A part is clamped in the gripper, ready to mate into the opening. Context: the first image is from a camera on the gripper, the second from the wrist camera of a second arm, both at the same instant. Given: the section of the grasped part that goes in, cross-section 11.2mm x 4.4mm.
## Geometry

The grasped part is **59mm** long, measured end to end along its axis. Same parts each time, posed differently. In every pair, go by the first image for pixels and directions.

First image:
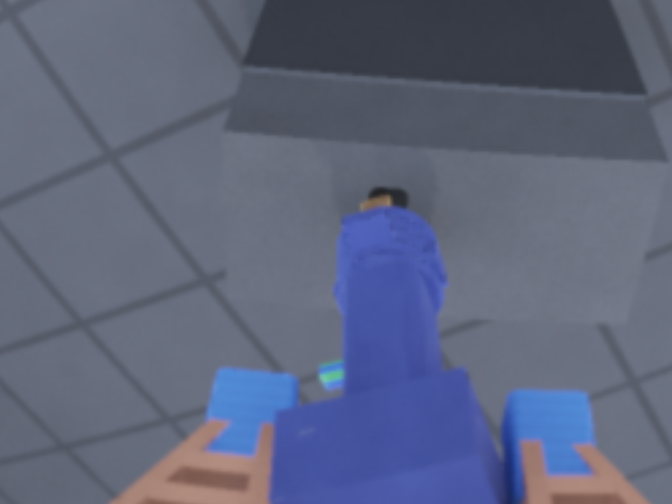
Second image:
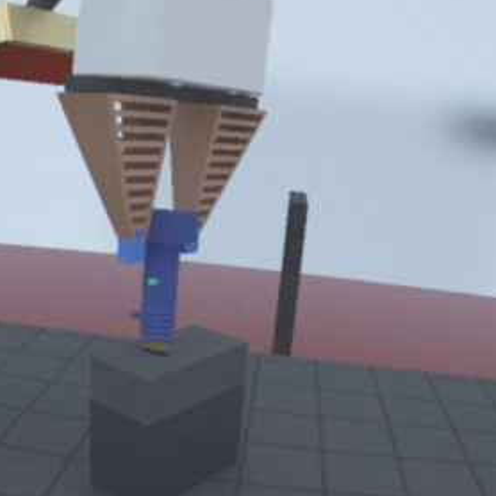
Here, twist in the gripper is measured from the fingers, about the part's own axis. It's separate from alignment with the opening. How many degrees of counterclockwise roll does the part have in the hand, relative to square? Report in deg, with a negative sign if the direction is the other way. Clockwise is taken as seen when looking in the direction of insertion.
21
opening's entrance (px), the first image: [386, 221]

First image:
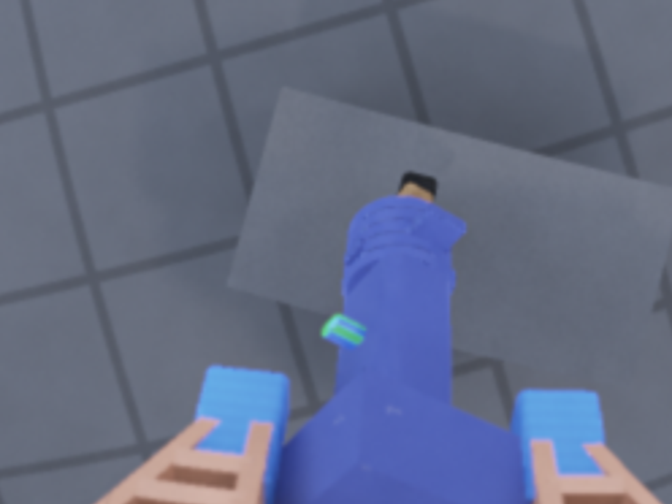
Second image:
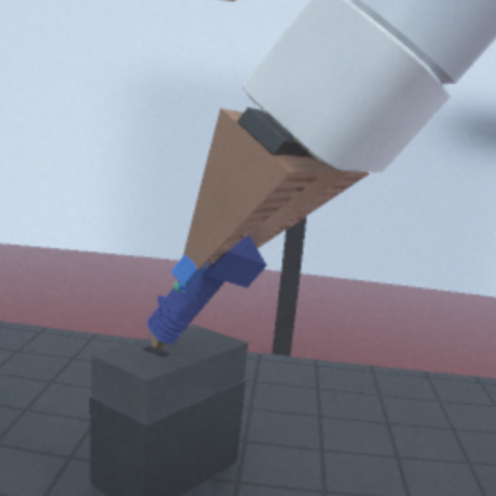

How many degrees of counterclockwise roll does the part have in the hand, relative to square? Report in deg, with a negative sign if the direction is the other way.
-30
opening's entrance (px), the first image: [411, 213]

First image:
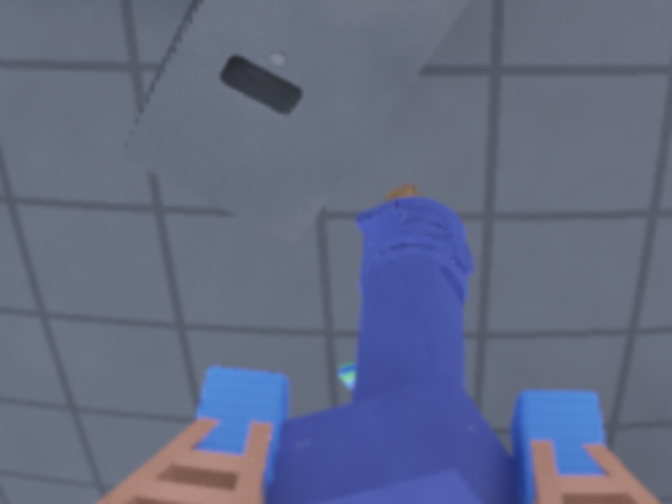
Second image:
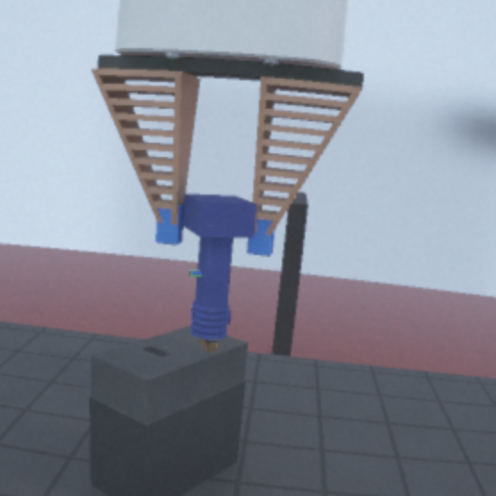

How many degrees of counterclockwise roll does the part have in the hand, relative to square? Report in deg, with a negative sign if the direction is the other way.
30
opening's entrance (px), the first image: [260, 85]
